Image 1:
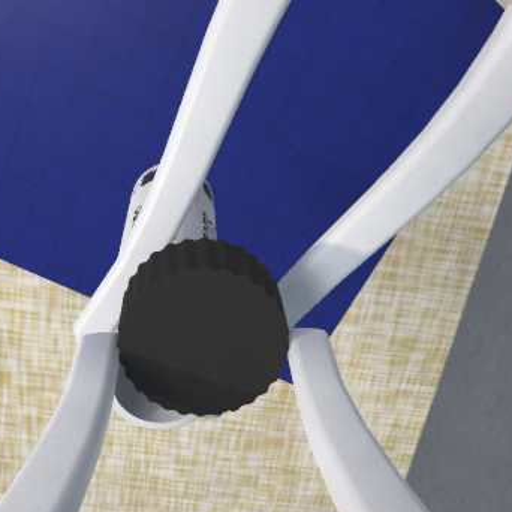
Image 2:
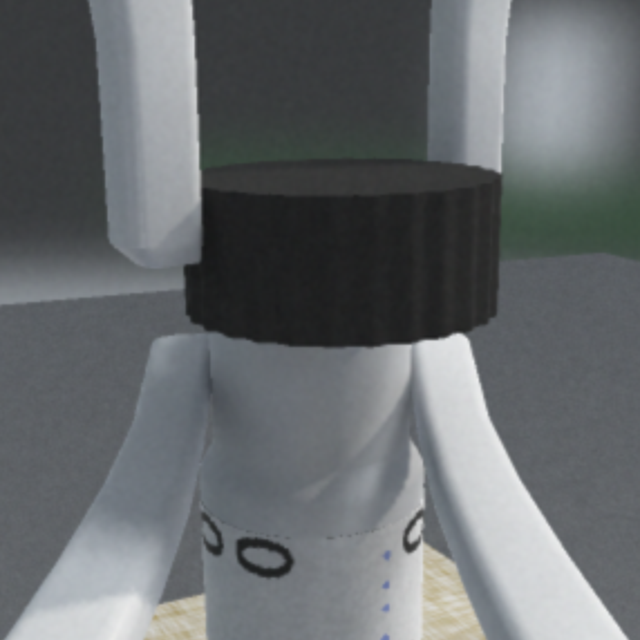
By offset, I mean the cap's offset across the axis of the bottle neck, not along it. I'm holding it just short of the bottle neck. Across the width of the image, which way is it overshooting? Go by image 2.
To the right.
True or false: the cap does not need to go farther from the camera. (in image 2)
False
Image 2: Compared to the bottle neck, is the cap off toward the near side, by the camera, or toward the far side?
Toward the near side, 18.2 mm.
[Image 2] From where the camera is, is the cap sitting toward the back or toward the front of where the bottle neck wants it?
front
